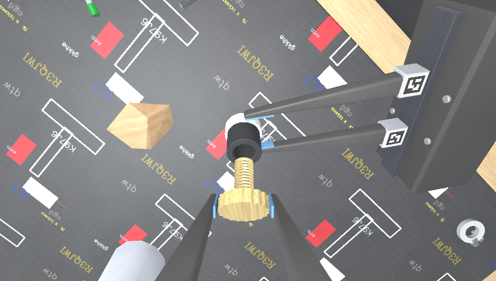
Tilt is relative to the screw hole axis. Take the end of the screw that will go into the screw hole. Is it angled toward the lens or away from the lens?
Toward the lens
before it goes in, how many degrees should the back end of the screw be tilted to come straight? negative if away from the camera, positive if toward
+15°
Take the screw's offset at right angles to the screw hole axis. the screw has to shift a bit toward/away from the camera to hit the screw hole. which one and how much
toward, 5.3 mm
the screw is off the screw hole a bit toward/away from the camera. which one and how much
away, 5.3 mm
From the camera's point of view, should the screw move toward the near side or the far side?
Toward the near side.
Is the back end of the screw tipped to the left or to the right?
left
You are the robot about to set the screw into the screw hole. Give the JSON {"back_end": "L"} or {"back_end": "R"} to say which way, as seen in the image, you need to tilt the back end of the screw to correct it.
{"back_end": "R"}
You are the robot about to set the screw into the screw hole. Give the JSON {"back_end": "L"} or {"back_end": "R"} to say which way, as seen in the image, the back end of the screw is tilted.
{"back_end": "L"}
